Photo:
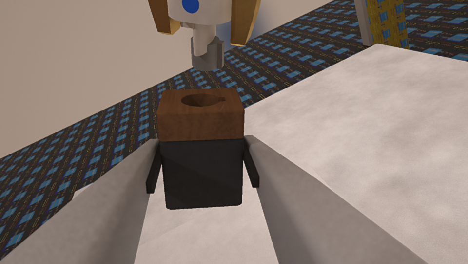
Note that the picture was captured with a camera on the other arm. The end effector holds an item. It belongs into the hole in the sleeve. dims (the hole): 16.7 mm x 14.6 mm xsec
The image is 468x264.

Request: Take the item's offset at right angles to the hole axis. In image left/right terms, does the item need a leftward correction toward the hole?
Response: Yes

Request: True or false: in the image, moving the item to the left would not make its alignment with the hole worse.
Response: True

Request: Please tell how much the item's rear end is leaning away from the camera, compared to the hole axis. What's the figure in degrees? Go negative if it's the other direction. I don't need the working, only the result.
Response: -14

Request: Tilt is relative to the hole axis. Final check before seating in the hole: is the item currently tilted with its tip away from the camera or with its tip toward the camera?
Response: It is tilted with its tip 14° away from the camera.

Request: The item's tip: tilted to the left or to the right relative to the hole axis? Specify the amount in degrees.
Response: 0°

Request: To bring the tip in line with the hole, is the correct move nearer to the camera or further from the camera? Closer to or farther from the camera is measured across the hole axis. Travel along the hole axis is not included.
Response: nearer

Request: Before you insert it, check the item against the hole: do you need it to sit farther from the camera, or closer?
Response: Closer

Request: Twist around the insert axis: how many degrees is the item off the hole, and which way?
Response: 22°, clockwise

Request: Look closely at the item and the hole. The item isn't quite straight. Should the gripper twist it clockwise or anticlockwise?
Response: anticlockwise
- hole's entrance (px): (200, 99)
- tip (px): (205, 64)
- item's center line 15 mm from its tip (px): (205, 33)
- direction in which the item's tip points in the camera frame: [-0.04, 0.78, 0.62]
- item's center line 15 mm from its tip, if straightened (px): (204, 31)
